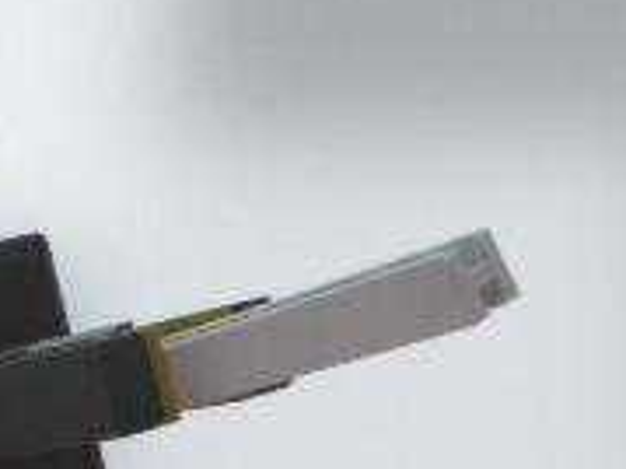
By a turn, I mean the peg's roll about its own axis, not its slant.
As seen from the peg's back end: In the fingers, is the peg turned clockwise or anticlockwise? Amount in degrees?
Clockwise, 13°
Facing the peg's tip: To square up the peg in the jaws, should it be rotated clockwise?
Yes
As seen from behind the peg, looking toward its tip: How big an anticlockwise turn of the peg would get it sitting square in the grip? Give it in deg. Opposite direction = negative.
+13
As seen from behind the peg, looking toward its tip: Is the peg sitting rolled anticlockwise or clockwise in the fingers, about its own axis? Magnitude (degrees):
Clockwise, 13°
